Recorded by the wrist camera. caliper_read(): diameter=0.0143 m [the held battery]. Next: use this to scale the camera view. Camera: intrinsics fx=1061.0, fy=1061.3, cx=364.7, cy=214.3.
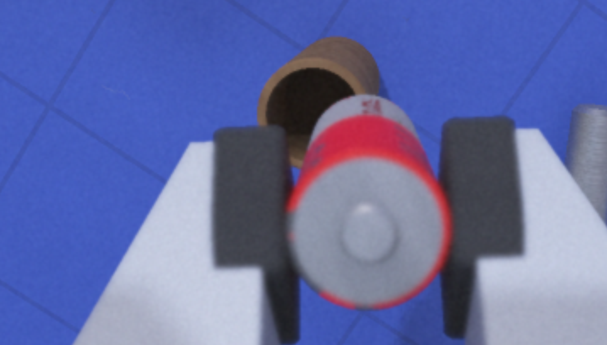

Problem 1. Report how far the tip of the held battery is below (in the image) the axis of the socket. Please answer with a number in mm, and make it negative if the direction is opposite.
+0.1
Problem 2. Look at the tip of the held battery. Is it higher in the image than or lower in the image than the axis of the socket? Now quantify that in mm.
0.1 mm lower
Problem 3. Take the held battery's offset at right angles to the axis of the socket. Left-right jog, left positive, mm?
9.6 mm
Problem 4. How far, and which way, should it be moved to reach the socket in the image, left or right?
9.6 mm left
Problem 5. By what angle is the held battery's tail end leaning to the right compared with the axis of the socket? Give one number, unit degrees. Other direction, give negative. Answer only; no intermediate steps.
+3
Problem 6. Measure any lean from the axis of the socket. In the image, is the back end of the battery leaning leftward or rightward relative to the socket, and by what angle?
Rightward, 3°
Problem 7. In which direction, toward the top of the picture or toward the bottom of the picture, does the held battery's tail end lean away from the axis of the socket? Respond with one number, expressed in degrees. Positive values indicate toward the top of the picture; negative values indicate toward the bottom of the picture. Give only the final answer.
+1
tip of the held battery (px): (364, 148)
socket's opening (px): (313, 115)
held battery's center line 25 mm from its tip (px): (366, 181)
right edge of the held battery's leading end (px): (418, 148)
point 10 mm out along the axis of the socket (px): (307, 124)
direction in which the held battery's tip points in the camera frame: [-0.01, -0.20, 0.98]
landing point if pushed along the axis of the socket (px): (373, 116)
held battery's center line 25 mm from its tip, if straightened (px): (354, 187)
